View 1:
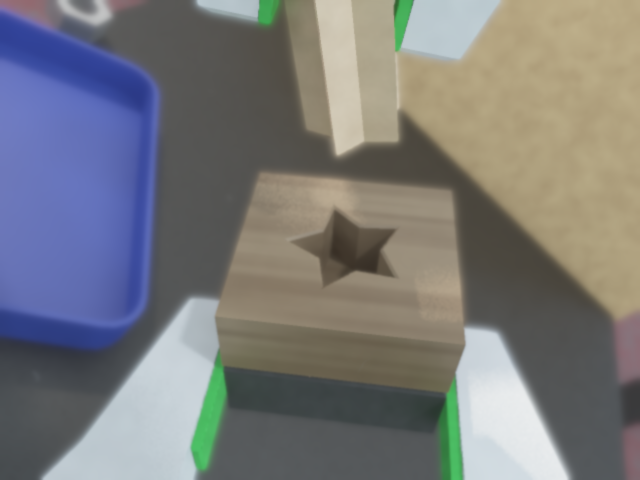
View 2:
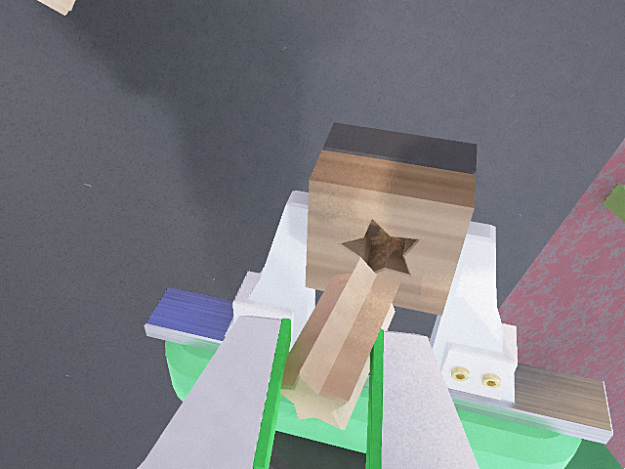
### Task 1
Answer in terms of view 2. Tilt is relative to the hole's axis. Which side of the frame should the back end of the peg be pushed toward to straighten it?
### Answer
Right
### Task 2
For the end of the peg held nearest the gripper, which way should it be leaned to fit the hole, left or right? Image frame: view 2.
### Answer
right
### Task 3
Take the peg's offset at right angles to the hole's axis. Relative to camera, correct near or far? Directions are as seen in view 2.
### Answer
Far
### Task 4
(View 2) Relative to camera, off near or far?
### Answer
Near
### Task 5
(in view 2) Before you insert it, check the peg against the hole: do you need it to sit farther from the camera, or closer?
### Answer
Farther
